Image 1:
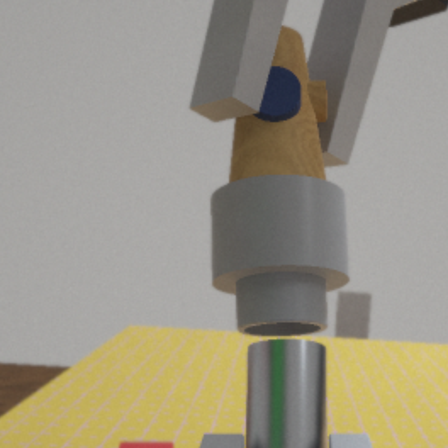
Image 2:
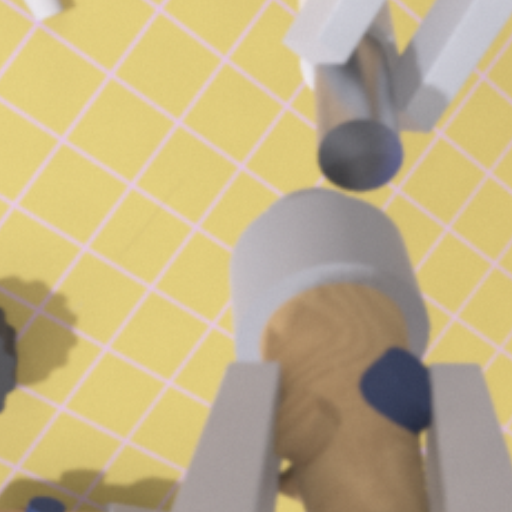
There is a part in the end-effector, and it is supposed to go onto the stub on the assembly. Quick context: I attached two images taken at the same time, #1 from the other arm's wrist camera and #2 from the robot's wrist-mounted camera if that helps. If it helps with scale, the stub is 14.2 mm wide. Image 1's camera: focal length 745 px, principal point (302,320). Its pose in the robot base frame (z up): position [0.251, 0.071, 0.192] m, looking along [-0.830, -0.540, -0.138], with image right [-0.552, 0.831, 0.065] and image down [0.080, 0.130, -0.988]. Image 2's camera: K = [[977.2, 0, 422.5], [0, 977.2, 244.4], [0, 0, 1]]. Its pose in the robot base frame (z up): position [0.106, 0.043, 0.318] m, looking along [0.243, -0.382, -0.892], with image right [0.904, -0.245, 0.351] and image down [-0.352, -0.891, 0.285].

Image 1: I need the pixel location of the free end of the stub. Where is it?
(286,348)
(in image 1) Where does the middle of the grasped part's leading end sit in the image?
(282,329)
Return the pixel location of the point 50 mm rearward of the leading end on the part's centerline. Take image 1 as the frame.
(274,97)
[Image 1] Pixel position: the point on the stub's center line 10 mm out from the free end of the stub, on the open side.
(287,296)
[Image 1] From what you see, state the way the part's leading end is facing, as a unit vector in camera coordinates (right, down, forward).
[0.04, 0.98, -0.19]
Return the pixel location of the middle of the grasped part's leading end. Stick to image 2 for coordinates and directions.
(312,233)
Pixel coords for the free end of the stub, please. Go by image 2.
(360,156)
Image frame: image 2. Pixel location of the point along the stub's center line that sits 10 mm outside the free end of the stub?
(364,191)
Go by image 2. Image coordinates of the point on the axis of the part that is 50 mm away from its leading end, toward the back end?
(359,463)
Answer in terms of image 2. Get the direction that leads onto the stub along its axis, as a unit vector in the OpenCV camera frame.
[-0.11, -0.61, 0.78]
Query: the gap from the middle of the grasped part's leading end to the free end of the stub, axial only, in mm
7 mm
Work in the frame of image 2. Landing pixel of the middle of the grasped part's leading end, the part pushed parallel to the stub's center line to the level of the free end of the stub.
(311,208)
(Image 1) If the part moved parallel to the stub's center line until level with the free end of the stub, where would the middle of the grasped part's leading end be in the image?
(282,364)
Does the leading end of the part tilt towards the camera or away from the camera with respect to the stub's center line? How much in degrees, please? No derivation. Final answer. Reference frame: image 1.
away, 5 deg
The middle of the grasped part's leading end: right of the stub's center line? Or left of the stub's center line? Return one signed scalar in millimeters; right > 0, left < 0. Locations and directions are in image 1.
-1
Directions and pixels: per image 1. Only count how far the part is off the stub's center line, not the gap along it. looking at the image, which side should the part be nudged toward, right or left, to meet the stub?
right
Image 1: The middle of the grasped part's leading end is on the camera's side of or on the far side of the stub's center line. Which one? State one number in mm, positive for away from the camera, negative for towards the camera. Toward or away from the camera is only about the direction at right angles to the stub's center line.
13
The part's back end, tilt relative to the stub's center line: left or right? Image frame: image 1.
left
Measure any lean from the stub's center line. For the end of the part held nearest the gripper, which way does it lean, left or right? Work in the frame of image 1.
left
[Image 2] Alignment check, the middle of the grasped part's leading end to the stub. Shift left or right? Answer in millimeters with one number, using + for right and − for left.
9
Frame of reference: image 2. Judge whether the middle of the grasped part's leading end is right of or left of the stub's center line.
left
